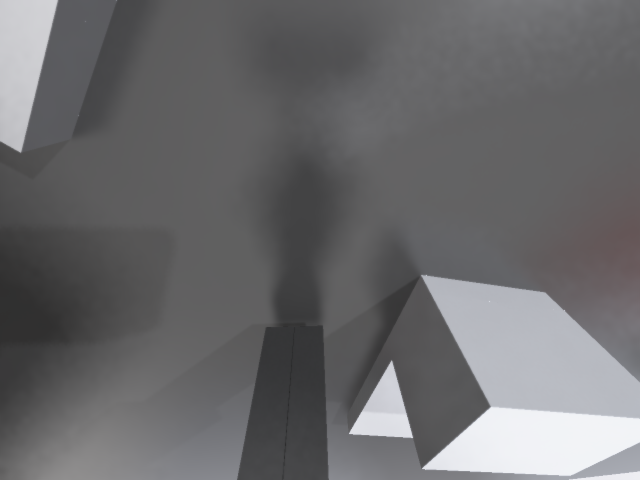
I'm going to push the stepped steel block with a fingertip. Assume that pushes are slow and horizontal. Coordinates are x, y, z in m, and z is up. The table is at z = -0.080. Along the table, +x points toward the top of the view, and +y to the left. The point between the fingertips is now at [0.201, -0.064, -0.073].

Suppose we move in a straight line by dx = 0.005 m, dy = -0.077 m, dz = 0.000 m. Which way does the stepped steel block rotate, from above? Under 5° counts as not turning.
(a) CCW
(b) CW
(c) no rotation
b

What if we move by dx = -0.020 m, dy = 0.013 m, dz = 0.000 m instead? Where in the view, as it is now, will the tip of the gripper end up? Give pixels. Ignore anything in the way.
[269, 369]
